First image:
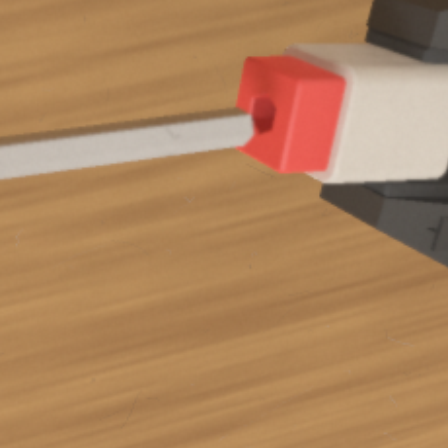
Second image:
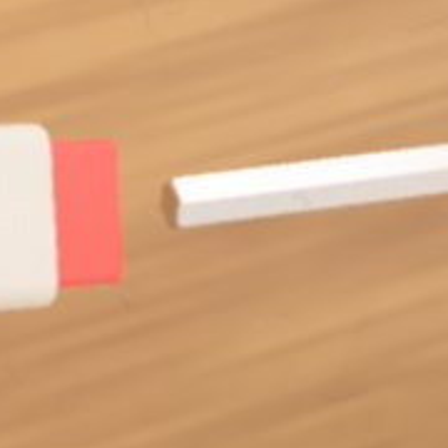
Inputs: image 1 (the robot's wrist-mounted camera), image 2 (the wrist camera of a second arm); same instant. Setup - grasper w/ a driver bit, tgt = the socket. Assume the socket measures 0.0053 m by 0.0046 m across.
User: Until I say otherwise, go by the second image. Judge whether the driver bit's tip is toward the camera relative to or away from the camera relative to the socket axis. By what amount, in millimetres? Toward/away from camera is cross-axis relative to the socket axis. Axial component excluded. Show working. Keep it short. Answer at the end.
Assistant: The second image: tip at (169, 205), socket at (93, 211)
The first image: tip at (243, 126), socket at (261, 113)
Let g be the gap along the axis, d the offset away from the second image's camera, and s the offset downward in the second image
s ≈ -0.1 mm
In the second image it looks 6.6 mm out along the axis: 0.91 g - 0.41 d = 6.6
In the first image it looks 2.1 mm out along the axis: 0.8 g + 0.56 d - 0.2 s = 2.1
Solving: g = 5.4 mm, d = -4.0 mm
Answer: 4.0 mm toward
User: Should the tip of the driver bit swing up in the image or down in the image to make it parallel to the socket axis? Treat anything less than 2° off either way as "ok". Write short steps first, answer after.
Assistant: Tip at (169, 205)
20 mm back along its center line: (378, 178)
If it were straight, that would be at (370, 193)
The difference has a component of 14.5 px up in the image
At about 11.1 px/mm, that's 14.5 / 11.1 = 1.3 mm
Its rear end leans asin(1.3 / 20) = 4° that way, so its tip points down in the image
Answer: Up
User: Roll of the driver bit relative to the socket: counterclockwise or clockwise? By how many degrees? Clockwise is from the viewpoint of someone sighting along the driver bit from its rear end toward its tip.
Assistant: 24° counterclockwise
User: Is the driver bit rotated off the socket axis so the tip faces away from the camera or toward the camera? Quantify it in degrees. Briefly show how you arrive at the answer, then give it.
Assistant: Tip at (169, 205)
20 mm back along its center line: (378, 178)
If it were straight, that would be at (370, 193)
The difference has a component of 9.5 px toward the camera
At about 6.8 px/mm, that's 9.5 / 6.8 = 1.4 mm
Its rear end leans asin(1.4 / 20) = 4° that way, so its tip points away from the camera
Answer: 4° away
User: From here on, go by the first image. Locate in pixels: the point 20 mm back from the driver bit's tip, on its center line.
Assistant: (100, 144)
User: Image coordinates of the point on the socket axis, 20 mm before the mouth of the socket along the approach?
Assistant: (120, 117)
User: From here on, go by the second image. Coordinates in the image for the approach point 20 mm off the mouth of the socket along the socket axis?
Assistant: (293, 199)
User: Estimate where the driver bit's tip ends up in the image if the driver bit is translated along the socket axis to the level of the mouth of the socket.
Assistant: (112, 208)
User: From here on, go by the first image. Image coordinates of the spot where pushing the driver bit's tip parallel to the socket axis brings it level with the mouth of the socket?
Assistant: (281, 124)
